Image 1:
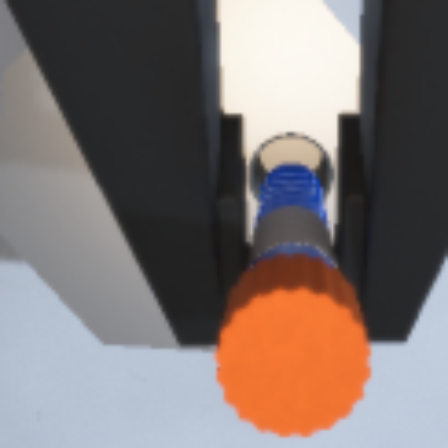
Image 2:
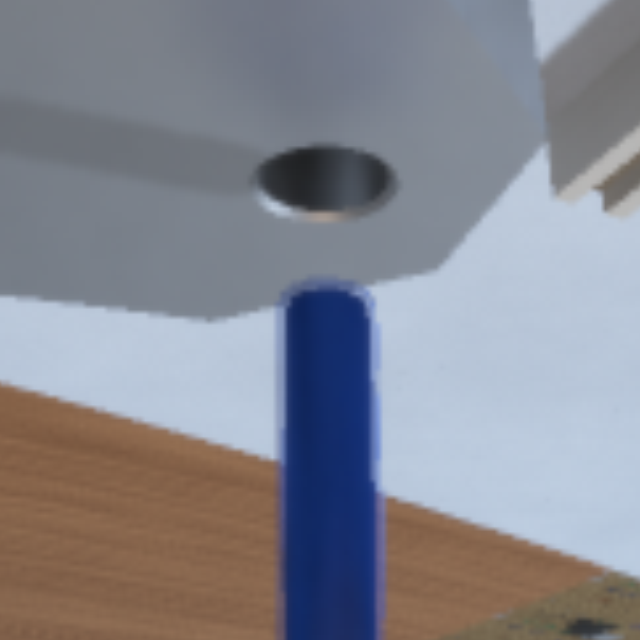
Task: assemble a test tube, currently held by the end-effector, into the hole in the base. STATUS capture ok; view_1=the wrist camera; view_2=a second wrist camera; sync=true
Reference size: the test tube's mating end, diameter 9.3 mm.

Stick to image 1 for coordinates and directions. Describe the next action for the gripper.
It's lined up and straight, so push it straight in.
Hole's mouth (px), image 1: (290,175)
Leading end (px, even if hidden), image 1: (291,190)
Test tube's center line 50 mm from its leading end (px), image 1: (291,247)
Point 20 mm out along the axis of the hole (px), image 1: (290,190)
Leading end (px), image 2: (326,298)
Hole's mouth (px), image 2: (324,185)
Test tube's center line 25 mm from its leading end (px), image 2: (331,552)
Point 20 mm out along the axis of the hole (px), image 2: (330,374)
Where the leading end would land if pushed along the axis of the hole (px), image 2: (322,191)
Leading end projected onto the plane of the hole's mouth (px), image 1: (291,181)
